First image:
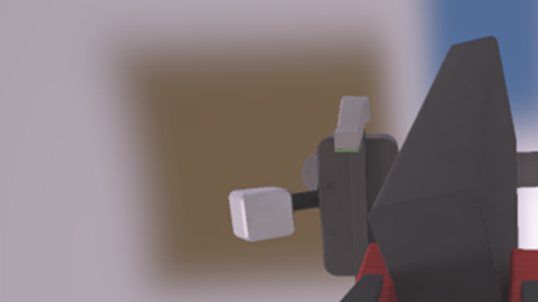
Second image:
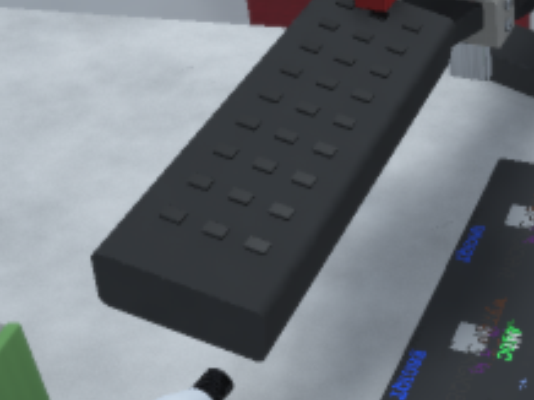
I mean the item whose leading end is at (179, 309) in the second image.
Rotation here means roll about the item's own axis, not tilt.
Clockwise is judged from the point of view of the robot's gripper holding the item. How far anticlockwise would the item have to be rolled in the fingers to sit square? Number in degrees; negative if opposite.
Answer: -14
